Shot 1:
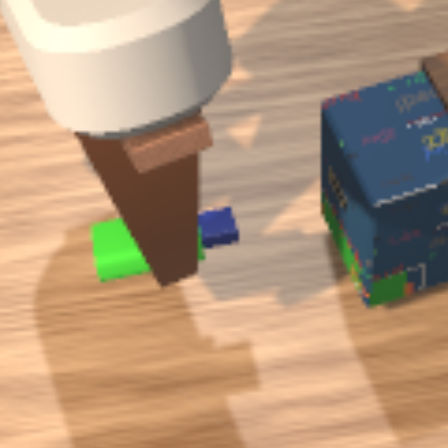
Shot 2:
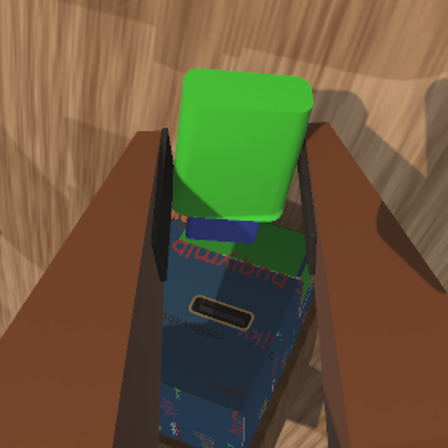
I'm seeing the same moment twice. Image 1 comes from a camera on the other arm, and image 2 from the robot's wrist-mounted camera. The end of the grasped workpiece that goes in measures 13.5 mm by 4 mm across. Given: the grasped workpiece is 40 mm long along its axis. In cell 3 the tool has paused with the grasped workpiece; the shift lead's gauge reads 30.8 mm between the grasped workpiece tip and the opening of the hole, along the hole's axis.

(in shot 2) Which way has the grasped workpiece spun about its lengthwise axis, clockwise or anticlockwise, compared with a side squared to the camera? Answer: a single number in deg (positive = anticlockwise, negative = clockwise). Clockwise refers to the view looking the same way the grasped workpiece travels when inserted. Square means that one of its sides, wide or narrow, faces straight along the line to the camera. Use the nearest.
9
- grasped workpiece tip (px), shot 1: (235, 223)
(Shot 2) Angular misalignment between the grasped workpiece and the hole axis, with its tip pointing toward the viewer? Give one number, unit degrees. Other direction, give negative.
-3
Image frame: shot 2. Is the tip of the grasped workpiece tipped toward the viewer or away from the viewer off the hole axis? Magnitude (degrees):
away, 3°
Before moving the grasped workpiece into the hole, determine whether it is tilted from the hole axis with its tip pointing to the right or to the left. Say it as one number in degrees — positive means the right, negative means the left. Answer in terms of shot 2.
-6
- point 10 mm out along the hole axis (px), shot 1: (305, 201)
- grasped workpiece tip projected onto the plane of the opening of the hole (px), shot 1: (338, 190)
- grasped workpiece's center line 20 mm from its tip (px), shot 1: (164, 238)
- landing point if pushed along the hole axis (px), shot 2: (221, 312)
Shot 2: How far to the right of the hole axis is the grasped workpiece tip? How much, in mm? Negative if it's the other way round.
0
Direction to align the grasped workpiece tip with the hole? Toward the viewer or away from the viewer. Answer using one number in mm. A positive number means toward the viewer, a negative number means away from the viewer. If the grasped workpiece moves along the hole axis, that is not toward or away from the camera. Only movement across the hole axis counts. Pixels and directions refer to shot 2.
0
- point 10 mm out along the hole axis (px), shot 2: (221, 289)
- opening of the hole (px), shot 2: (221, 312)
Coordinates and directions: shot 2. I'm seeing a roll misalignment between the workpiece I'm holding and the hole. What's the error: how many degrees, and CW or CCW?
23° CCW
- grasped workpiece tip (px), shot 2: (220, 233)
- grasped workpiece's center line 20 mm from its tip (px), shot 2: (233, 170)
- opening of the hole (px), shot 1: (338, 190)
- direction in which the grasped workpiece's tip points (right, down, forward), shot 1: [0.96, -0.20, 0.20]
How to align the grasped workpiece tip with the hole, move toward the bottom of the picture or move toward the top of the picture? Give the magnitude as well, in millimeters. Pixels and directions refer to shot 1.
0 mm
